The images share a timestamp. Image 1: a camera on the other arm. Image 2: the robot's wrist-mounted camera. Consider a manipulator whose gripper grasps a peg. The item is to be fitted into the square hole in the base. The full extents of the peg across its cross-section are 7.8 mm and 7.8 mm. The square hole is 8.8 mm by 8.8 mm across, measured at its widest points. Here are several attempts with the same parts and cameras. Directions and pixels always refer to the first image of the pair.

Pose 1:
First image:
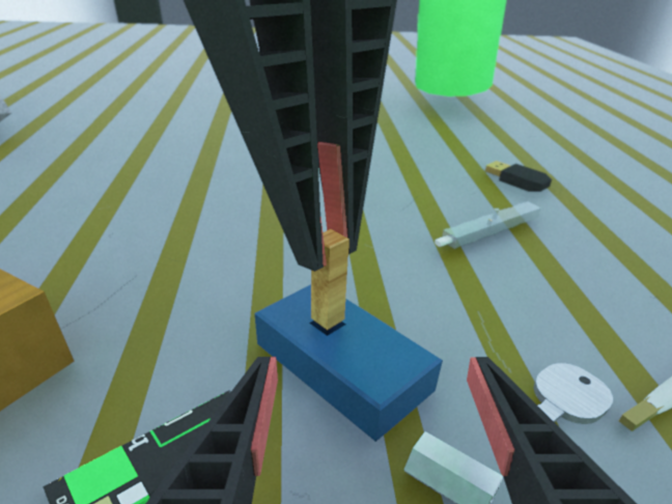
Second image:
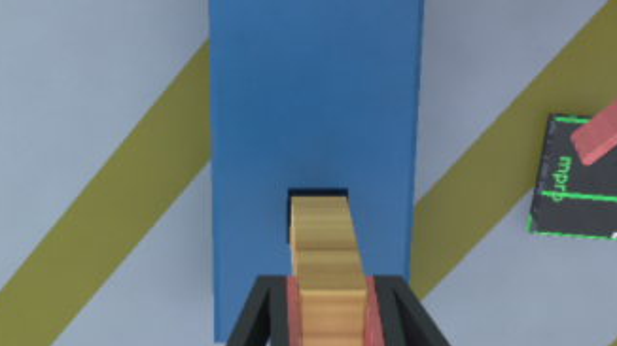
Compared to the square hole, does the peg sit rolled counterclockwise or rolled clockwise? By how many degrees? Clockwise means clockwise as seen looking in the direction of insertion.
0°
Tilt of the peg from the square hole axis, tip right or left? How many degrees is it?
0°
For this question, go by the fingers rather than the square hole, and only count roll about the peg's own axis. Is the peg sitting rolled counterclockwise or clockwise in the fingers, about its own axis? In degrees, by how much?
0°
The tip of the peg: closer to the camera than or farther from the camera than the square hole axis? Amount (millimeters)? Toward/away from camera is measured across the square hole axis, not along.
0.0 mm
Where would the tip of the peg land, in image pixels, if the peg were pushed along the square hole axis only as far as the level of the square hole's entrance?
(327, 323)

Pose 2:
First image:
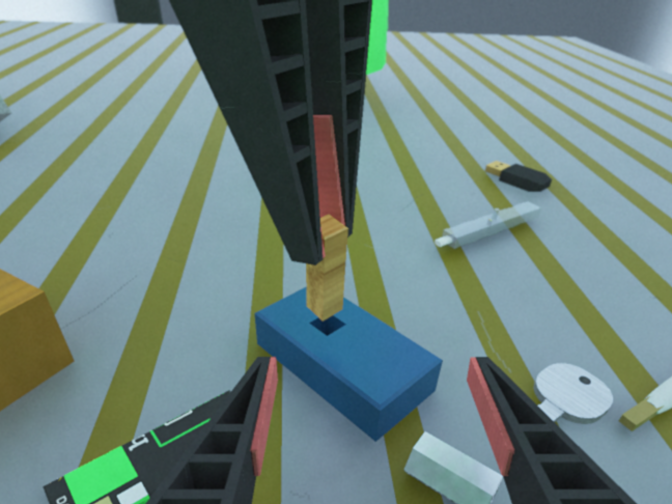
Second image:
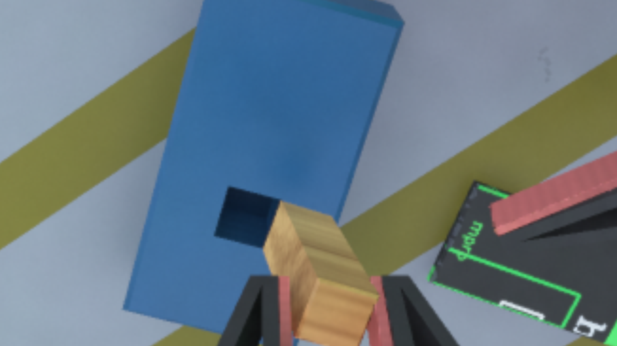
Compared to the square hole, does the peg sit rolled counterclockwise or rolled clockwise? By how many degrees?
4° clockwise
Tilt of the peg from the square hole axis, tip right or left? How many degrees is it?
0°
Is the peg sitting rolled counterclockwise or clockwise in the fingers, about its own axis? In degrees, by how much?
20° clockwise
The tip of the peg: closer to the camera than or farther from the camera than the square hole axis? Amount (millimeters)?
7.7 mm closer
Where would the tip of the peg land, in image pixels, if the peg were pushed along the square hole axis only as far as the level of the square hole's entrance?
(323, 339)
